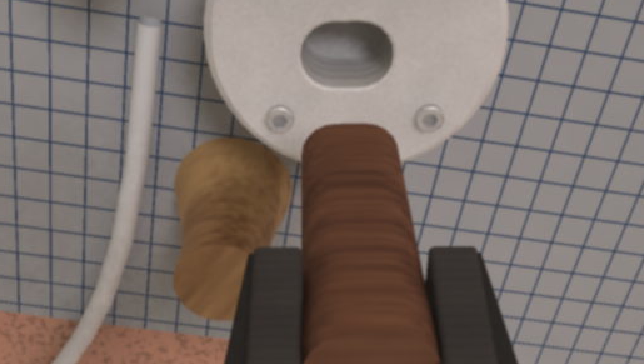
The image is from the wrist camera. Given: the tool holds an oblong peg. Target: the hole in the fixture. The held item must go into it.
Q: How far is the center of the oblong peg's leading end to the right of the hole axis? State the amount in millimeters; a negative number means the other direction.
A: -1
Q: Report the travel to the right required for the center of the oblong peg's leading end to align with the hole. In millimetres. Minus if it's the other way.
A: 1
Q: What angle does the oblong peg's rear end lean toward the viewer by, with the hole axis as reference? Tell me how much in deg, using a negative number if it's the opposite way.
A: 2
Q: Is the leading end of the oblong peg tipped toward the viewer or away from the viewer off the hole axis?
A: away
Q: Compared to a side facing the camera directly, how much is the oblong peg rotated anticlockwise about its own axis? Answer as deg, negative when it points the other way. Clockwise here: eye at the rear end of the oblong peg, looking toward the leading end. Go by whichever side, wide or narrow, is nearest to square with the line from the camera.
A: -6
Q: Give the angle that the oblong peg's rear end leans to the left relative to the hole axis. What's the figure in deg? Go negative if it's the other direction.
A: -1
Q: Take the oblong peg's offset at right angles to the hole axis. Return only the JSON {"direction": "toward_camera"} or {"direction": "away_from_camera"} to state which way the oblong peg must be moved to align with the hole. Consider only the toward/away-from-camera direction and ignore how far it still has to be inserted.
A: {"direction": "toward_camera"}
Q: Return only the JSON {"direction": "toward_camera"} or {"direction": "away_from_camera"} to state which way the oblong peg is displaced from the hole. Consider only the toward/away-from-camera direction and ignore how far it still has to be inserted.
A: {"direction": "away_from_camera"}
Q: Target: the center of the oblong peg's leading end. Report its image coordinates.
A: (350, 155)
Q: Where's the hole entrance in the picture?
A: (347, 56)
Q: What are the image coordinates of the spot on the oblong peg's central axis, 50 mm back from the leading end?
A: (367, 328)
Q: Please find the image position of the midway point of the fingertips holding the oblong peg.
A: (363, 278)
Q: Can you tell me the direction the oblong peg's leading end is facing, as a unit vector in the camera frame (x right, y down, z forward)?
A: [-0.02, -0.56, 0.83]
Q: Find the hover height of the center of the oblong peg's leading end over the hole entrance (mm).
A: 39 mm
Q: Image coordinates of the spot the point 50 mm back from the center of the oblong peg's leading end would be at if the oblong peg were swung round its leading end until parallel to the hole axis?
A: (362, 340)
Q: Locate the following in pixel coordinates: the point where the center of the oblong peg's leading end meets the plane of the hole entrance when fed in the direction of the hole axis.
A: (344, 65)
